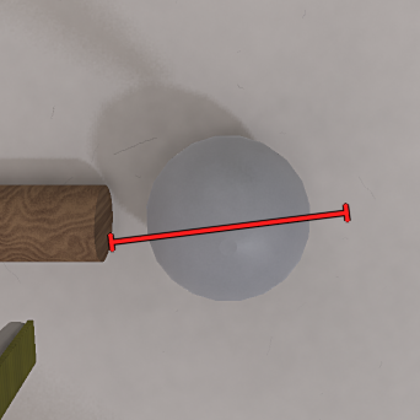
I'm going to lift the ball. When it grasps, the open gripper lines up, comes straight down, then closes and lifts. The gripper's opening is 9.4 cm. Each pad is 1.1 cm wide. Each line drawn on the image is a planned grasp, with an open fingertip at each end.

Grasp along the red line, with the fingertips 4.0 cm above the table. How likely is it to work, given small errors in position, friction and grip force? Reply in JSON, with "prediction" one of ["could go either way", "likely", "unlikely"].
{"prediction": "likely"}
